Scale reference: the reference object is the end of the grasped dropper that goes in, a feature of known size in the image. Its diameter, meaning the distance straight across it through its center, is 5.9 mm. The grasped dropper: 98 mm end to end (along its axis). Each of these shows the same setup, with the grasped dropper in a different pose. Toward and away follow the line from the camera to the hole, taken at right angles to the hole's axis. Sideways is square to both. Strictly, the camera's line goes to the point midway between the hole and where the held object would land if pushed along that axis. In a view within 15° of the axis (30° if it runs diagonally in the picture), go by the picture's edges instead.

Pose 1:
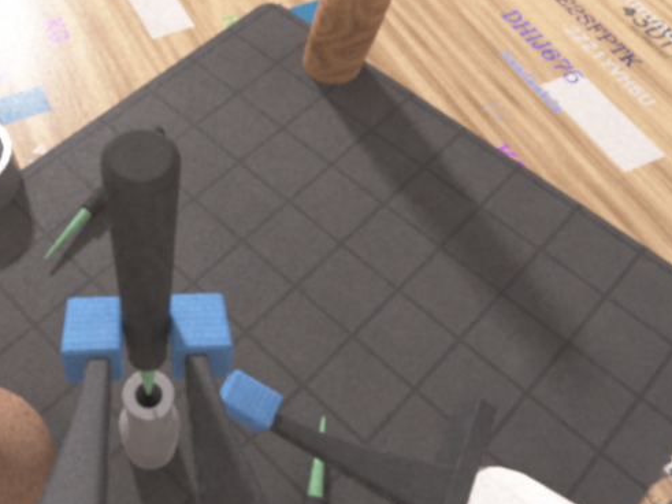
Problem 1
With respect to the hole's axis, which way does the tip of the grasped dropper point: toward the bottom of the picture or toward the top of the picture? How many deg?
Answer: 0°

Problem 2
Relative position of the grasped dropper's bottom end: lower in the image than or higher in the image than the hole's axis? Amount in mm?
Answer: 0.0 mm

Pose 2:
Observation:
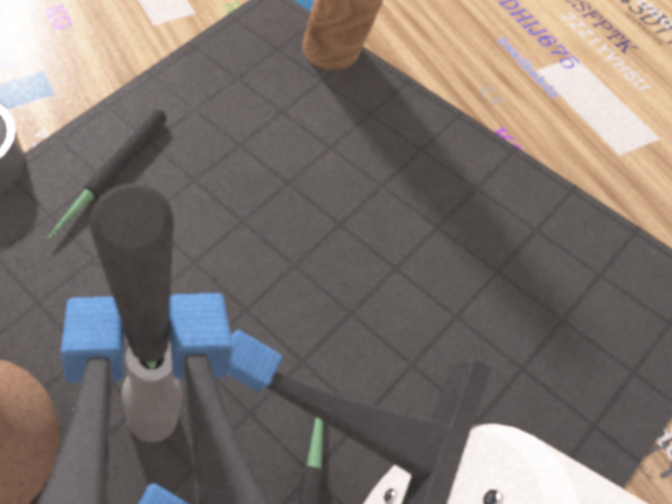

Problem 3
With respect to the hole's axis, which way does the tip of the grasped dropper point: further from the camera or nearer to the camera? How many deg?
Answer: 9° further

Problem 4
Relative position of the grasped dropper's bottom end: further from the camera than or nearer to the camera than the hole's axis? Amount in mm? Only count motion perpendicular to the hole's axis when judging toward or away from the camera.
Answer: 3.8 mm nearer

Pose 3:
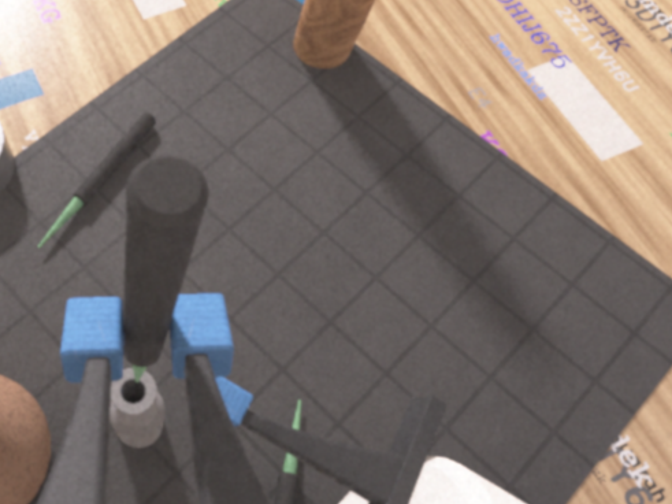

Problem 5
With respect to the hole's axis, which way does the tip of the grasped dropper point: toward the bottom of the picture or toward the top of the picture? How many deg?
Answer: 0°

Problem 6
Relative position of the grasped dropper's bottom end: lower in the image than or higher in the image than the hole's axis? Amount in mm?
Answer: 0.1 mm higher

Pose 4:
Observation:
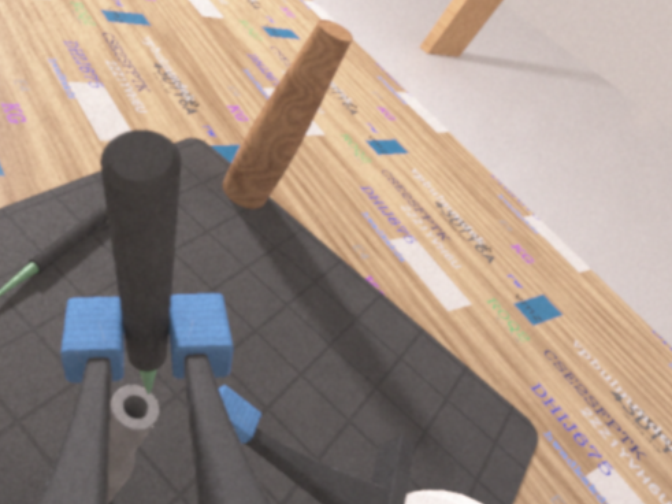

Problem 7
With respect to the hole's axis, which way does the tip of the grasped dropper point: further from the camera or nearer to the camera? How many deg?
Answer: 20° further

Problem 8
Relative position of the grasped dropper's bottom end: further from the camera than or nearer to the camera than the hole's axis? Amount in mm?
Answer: 0.8 mm nearer
